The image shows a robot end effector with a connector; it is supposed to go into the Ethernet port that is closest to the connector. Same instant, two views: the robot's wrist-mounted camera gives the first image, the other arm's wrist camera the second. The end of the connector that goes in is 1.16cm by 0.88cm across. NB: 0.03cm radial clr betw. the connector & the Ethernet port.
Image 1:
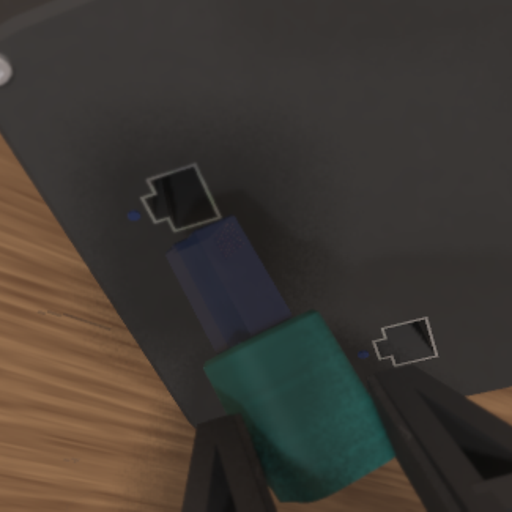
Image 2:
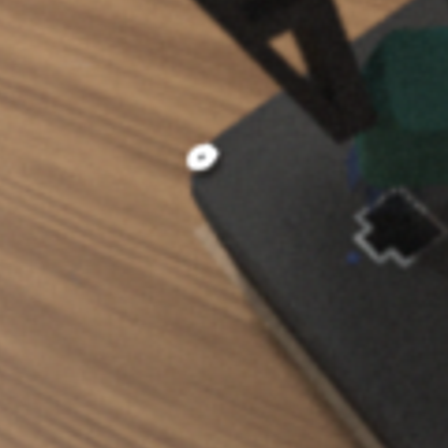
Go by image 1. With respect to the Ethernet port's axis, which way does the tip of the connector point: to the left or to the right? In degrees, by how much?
Left, 15.9 degrees

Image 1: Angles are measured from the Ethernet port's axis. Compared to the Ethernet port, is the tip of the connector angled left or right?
Left.

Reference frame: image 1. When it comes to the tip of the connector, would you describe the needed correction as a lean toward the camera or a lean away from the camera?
Away

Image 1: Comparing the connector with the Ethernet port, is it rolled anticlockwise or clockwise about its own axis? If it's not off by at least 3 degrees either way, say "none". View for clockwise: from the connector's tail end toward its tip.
Clockwise

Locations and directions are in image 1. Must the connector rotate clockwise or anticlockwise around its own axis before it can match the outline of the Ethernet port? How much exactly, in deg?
Anticlockwise, 26.5 degrees

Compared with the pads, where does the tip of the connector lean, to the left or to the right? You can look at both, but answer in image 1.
Left

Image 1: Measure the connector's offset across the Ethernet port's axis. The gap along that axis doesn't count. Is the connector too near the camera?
Yes

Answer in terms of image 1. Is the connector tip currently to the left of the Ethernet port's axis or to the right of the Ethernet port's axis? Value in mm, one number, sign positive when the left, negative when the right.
-1.2

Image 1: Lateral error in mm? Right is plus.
1.2 mm
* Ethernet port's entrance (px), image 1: [184, 198]
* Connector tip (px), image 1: [201, 235]
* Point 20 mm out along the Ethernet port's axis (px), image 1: [209, 307]
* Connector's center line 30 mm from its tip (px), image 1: [322, 454]
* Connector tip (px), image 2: [386, 174]
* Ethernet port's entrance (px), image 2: [401, 224]
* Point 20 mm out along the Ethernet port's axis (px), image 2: [358, 133]
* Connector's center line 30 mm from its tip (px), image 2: [434, 86]
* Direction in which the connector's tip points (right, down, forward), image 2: [-0.11, 0.39, 0.92]
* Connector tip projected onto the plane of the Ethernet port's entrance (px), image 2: [404, 214]
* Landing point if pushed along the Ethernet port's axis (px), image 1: [190, 190]
